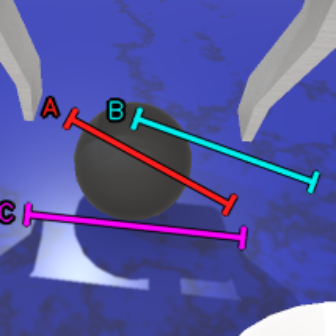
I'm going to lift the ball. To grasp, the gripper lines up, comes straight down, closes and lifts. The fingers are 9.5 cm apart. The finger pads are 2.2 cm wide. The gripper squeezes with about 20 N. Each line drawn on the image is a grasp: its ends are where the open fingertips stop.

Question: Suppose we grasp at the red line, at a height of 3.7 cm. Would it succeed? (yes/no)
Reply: yes
